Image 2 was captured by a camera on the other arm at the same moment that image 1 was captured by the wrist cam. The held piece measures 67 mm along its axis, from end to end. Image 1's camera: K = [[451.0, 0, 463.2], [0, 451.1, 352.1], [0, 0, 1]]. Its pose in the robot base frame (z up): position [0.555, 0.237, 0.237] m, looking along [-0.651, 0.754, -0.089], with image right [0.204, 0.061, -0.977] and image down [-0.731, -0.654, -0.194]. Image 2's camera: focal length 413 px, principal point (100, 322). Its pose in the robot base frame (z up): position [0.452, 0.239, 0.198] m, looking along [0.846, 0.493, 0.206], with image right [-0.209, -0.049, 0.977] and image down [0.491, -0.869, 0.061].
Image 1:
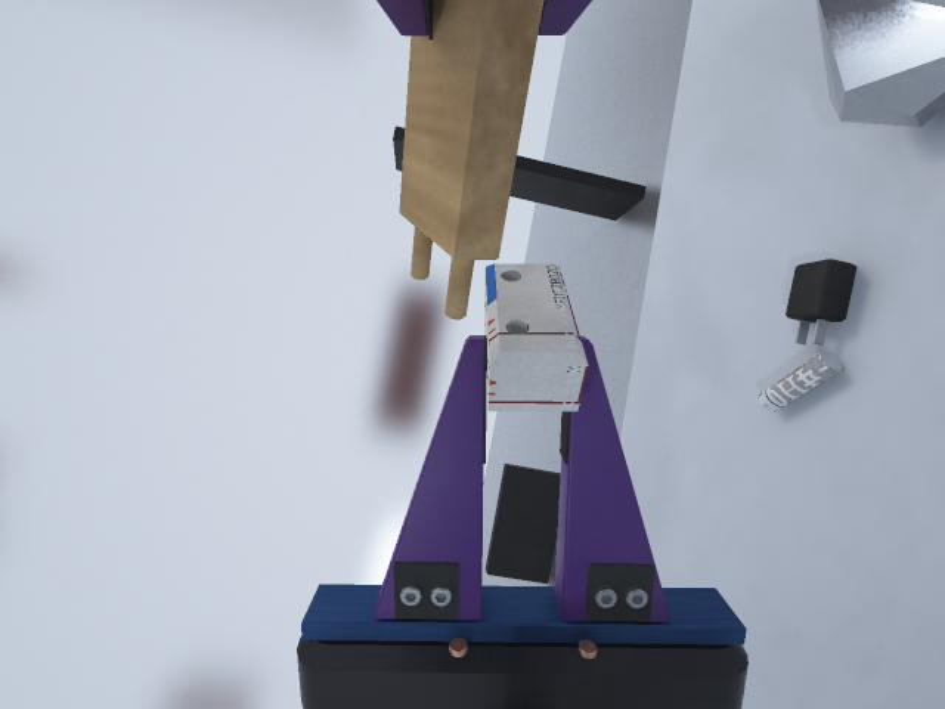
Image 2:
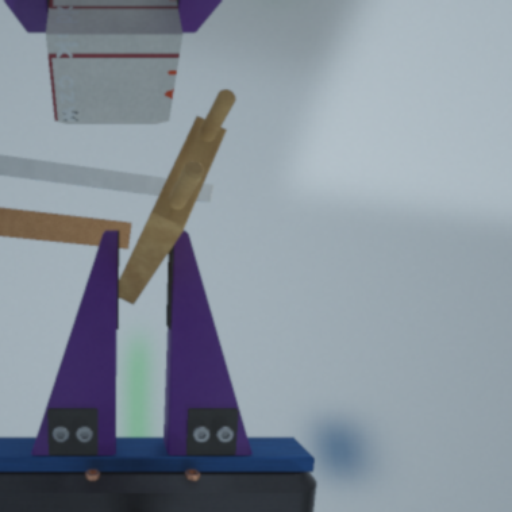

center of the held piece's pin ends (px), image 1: (435, 295)
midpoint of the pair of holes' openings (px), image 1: (514, 299)
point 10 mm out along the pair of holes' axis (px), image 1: (517, 262)
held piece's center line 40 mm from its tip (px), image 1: (460, 75)
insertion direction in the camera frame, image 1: [0.00, 0.76, 0.65]
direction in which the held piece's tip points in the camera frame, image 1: [-0.13, 0.88, 0.46]
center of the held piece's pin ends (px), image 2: (212, 129)
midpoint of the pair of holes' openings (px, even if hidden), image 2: (128, 65)
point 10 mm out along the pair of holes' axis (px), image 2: (125, 111)
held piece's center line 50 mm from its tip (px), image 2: (151, 240)
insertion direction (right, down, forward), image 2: [0.00, -0.49, -0.87]
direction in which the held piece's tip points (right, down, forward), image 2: [0.14, -0.28, -0.95]
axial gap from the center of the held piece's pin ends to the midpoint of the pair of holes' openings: 7.7 mm
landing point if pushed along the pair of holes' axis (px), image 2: (221, 94)
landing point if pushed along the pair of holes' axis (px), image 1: (437, 324)
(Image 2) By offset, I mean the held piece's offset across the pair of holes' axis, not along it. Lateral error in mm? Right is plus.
19.3 mm
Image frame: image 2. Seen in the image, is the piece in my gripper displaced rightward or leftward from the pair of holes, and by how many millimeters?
Rightward, 19.3 mm
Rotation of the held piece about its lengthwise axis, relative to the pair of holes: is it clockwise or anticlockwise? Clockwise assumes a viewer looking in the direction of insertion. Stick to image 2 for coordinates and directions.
anticlockwise
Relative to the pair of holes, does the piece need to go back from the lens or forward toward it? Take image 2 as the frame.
Back from the lens, 6.6 mm.
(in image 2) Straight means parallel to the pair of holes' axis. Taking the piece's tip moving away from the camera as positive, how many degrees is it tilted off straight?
-12°
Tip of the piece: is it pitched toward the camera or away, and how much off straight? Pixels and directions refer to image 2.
Toward, 12°
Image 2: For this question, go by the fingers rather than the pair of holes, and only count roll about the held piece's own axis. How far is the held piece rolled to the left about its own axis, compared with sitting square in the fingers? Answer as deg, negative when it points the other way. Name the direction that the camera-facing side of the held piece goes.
24
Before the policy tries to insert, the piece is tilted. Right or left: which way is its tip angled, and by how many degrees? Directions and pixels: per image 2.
Right, 10 degrees
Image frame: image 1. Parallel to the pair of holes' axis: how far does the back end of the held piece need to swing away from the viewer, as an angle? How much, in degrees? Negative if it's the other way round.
-13
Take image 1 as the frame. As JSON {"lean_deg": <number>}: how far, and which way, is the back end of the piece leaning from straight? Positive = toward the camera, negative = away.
{"lean_deg": -13}
